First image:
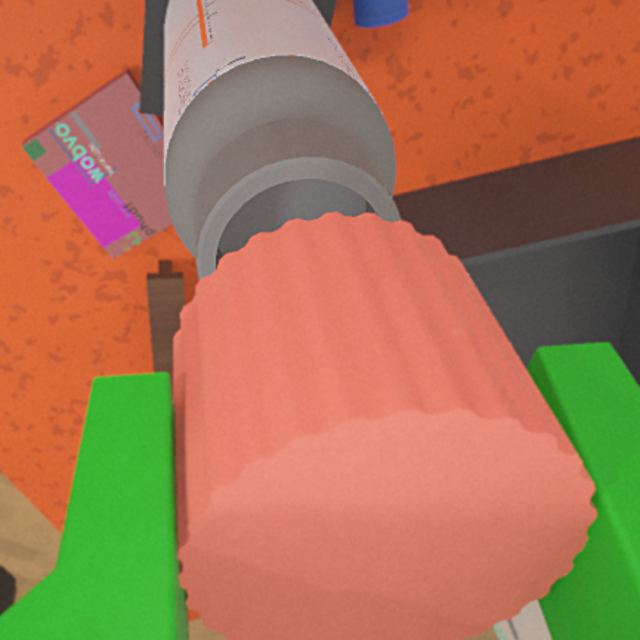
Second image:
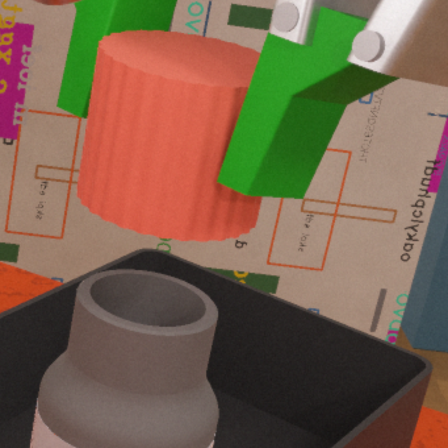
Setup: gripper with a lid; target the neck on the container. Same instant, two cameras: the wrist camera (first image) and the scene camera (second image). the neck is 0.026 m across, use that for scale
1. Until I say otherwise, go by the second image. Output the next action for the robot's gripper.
It's lined up and straight, so slide it straight on.
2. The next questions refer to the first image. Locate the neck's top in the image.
(300, 260)
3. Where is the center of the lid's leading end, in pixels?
(325, 353)
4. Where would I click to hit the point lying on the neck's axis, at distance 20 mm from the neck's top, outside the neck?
(327, 359)
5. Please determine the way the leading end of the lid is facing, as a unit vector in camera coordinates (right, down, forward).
[-0.07, -0.67, 0.74]
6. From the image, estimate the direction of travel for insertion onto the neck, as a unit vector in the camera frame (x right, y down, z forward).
[-0.07, -0.67, 0.74]
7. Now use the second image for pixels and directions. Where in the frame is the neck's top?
(148, 299)
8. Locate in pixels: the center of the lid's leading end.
(166, 204)
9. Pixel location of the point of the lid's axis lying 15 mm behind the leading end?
(181, 122)
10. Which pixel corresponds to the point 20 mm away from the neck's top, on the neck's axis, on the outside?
(167, 197)
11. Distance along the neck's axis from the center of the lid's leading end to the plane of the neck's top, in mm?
18.6 mm
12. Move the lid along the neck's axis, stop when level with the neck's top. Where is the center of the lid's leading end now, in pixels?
(148, 298)
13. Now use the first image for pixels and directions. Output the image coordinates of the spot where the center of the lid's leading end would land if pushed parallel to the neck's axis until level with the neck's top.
(300, 262)
